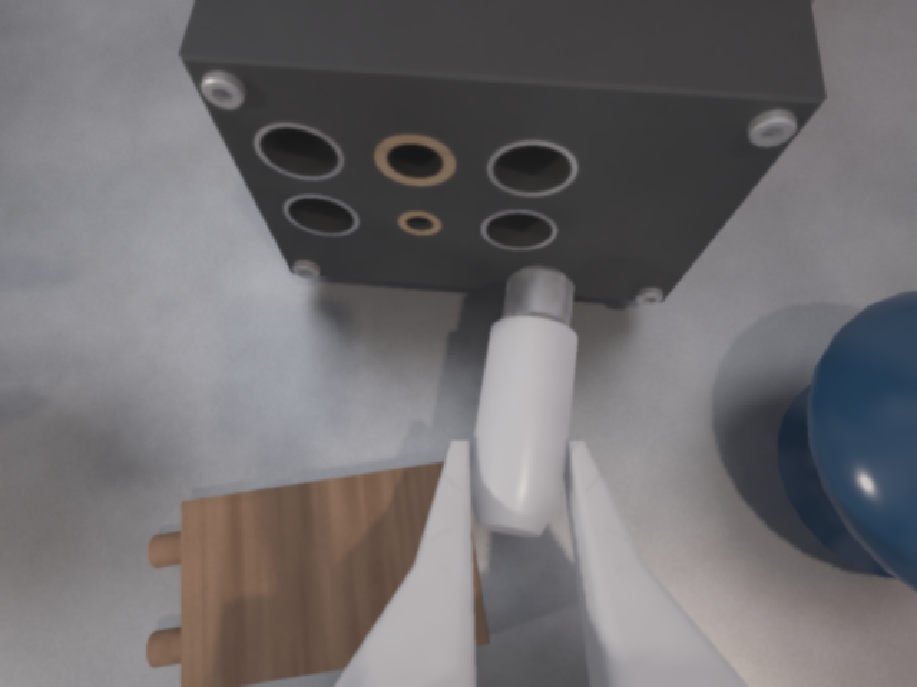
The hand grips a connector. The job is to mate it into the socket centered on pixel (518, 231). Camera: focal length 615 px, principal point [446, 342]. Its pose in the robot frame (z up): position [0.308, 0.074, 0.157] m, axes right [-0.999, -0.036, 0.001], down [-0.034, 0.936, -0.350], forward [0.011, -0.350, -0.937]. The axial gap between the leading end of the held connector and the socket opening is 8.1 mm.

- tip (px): [541, 277]
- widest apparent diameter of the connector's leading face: 46 px
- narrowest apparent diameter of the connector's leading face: 22 px
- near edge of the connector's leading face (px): [542, 265]
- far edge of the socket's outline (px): [518, 247]
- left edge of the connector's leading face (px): [518, 274]
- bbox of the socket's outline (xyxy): [485, 212, 552, 247]
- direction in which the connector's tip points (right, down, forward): [0.17, -0.91, 0.38]
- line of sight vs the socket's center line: 59°
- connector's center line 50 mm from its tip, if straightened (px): [533, 513]
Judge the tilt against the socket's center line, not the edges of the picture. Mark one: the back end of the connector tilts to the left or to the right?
left
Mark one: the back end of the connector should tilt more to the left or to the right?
right
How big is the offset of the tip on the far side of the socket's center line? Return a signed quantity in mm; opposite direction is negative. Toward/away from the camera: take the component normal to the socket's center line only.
5.5
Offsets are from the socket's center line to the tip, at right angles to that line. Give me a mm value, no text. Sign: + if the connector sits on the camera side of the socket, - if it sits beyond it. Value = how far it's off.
-5.5
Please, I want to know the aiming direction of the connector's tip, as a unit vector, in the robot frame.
[-0.14, -0.99, -0.03]
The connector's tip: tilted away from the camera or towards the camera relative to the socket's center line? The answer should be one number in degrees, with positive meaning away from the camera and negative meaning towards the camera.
2
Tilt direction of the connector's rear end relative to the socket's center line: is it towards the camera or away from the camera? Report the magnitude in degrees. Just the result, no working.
towards, 2°
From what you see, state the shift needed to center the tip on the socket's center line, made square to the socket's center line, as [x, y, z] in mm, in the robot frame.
[5.8, -0.3, 4.9]
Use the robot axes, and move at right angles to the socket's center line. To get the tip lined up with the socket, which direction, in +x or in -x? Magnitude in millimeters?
+x, 5.8 mm
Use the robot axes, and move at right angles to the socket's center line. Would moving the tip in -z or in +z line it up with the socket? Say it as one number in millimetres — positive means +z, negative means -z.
4.9
